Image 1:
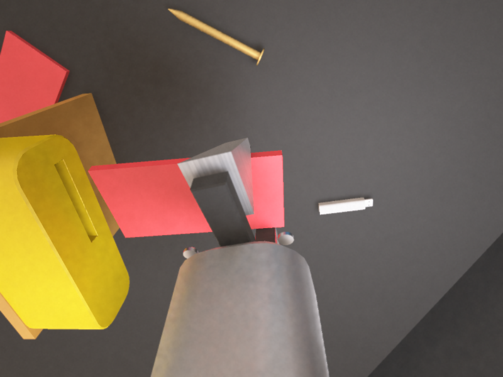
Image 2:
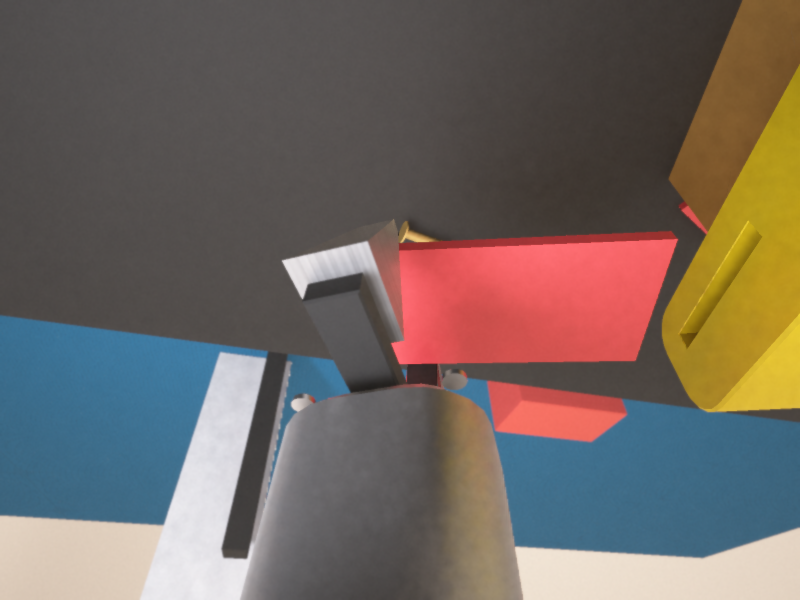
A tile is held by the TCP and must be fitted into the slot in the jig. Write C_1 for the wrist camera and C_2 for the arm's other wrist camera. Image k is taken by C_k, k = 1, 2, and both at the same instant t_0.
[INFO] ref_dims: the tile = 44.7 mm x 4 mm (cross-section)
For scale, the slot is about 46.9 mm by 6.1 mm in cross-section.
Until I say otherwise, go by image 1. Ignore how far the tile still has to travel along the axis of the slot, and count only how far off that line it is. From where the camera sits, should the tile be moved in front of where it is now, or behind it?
behind
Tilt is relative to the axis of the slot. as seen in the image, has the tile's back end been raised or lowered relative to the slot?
it's been raised.
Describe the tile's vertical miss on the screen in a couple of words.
Too far down
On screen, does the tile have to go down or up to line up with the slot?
Up
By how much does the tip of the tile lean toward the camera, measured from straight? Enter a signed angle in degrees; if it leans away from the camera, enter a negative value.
2°
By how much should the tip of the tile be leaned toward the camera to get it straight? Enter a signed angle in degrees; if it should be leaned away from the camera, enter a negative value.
-2°
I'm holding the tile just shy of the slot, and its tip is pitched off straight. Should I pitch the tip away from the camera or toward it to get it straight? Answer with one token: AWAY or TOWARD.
AWAY
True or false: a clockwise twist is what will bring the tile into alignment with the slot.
True
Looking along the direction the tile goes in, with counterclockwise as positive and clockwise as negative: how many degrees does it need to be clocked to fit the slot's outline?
-9°
